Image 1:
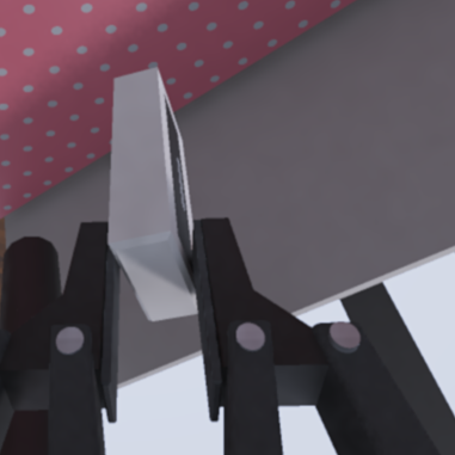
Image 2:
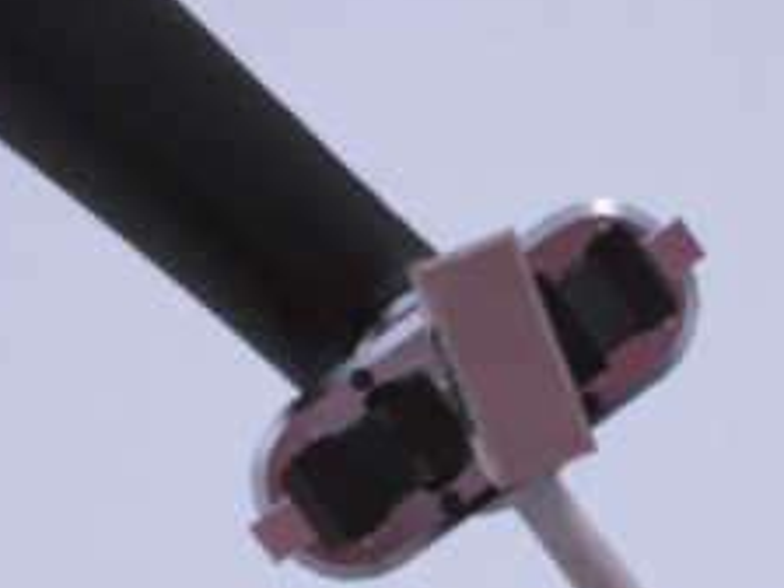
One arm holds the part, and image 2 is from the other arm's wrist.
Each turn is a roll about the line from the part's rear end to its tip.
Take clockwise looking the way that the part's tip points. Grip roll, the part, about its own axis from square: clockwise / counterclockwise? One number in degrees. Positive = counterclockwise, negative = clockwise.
+14
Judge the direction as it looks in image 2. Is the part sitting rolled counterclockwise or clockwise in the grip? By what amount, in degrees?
clockwise, 14°
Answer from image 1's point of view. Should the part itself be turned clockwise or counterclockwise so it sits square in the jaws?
clockwise
